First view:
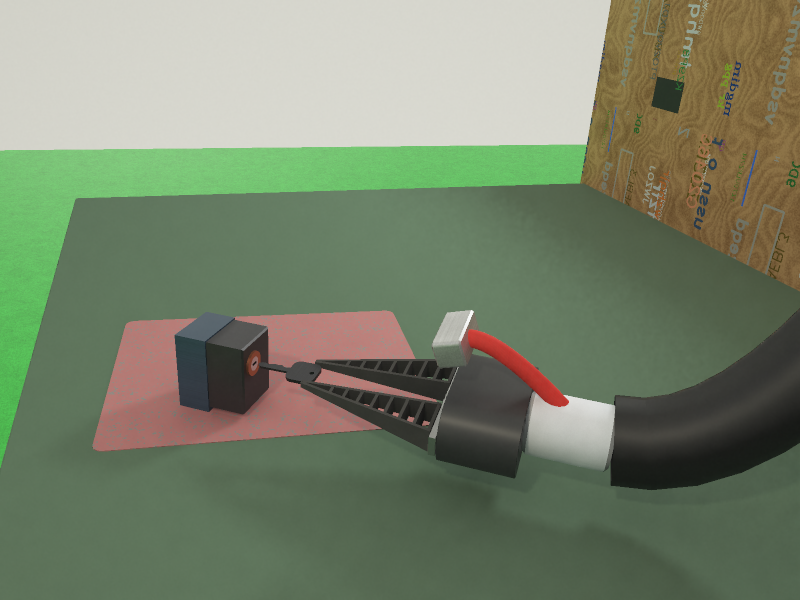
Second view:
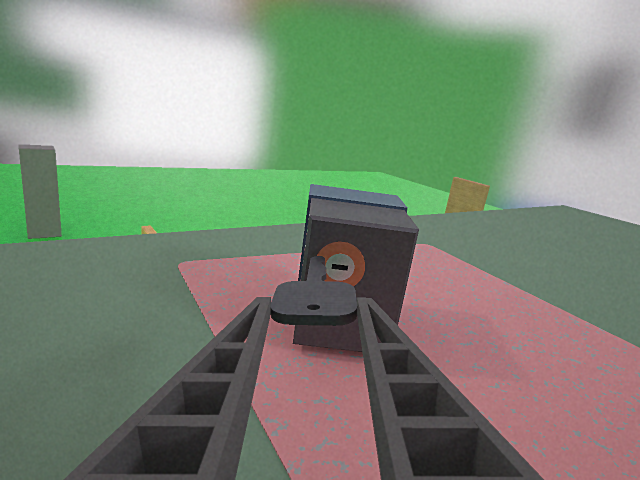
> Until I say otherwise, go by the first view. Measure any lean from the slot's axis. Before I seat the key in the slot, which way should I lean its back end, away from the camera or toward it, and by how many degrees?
Away from the camera, by 3 degrees.
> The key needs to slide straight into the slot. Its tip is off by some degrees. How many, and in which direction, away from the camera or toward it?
3 degrees, away from the camera.
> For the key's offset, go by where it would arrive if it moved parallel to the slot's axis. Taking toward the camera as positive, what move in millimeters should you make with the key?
-12.2 mm
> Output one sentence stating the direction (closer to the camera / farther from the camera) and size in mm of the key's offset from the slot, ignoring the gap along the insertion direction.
The key is 12.2 mm closer to the camera.
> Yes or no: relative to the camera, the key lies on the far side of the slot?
No
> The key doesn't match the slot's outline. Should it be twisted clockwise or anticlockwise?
clockwise
